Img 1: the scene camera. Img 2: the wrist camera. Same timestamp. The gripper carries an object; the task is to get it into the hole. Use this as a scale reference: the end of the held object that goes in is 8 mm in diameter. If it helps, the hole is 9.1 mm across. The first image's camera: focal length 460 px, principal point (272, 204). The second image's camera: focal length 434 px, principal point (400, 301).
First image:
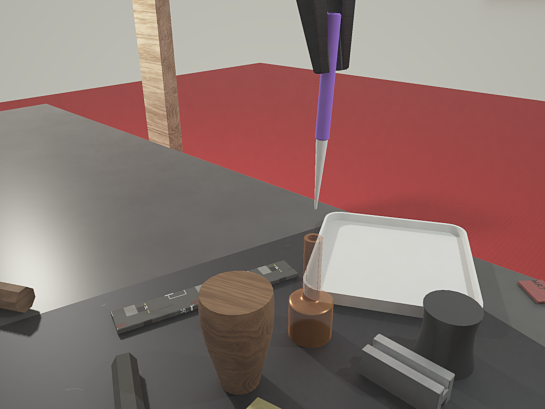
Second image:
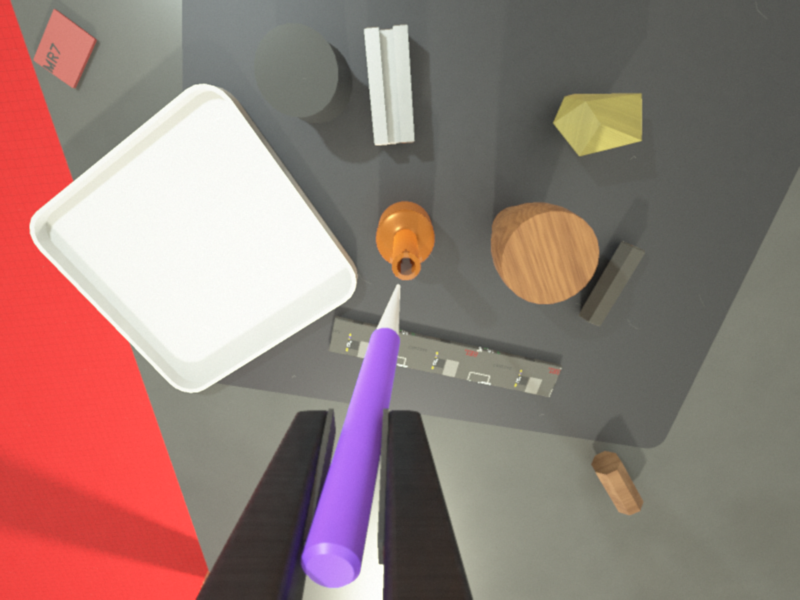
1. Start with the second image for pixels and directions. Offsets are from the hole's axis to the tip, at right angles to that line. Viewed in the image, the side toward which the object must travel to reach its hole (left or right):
Right

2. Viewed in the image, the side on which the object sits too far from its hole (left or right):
Left

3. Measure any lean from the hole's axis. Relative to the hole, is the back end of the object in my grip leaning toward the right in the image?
No

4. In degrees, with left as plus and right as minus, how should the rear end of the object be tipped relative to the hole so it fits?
-4°

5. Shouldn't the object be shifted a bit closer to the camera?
Yes
